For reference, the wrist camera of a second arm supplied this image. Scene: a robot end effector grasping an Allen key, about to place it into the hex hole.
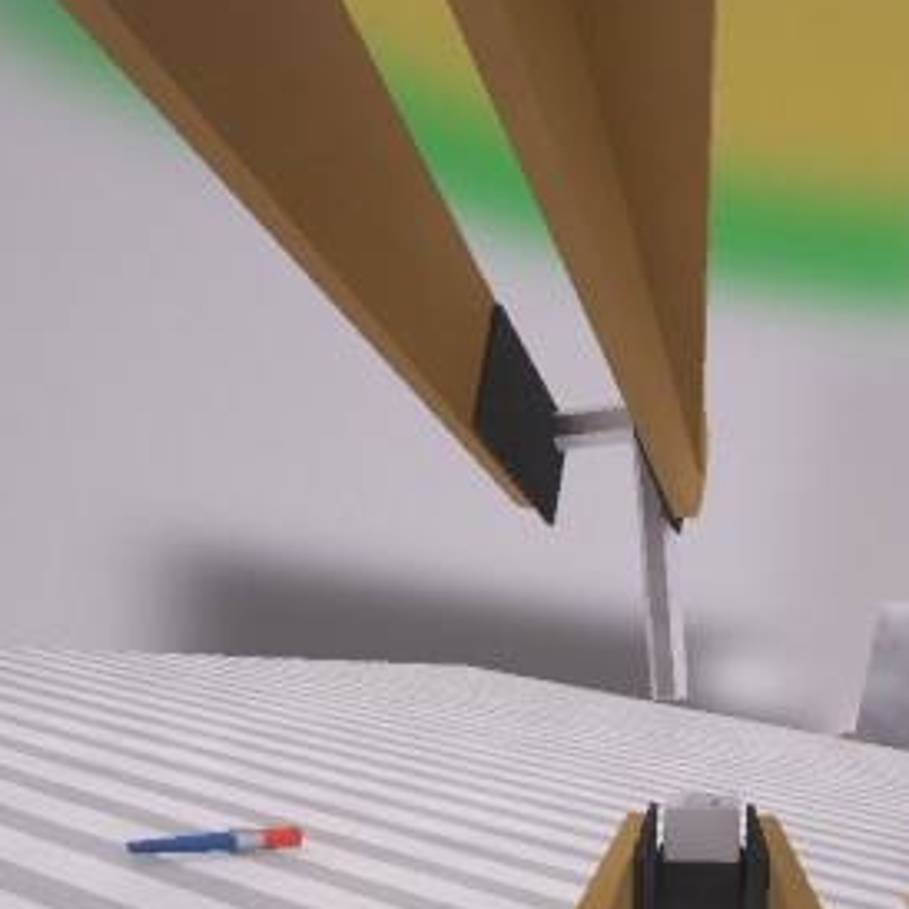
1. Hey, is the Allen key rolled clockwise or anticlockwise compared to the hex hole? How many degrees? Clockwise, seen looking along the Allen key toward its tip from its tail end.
Can't tell exactly from this view: somewhere between 25 degrees clockwise and 18 degrees anticlockwise. I'd look again from closer, or from another side.
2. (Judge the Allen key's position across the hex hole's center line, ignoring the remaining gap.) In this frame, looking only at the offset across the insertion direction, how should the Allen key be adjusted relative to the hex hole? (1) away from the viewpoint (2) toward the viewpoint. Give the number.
2
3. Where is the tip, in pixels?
(670, 698)
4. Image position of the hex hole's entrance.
(702, 800)
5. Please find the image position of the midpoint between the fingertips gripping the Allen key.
(620, 481)
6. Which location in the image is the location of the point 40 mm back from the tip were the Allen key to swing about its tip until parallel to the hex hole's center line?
(672, 502)
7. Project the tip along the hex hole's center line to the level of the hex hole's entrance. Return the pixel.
(669, 782)
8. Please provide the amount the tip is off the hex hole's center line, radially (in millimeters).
19.3 mm
